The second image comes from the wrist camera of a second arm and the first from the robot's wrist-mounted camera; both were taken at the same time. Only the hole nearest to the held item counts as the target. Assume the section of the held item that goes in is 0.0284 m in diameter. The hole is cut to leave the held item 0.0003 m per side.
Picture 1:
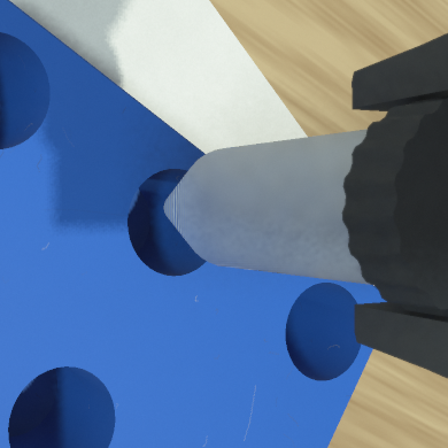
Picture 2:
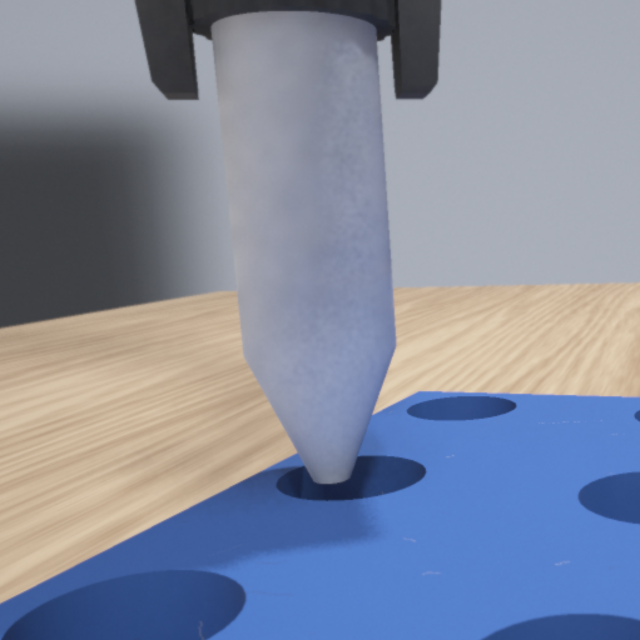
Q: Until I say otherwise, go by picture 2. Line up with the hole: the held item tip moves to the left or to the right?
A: right
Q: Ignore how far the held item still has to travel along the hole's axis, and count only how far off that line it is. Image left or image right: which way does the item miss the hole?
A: Image left
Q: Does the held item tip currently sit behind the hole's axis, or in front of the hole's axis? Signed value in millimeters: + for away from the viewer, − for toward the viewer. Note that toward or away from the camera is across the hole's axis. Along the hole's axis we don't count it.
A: 0
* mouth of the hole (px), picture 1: (175, 222)
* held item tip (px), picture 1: (175, 207)
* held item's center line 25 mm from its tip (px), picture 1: (228, 207)
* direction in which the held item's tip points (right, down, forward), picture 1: [-0.39, 0.02, 0.92]
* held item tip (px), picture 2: (331, 478)
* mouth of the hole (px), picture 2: (352, 476)
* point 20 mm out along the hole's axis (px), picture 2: (344, 376)
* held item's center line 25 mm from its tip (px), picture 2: (321, 352)
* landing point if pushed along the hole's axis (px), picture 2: (332, 478)
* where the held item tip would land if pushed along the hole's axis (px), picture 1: (175, 207)
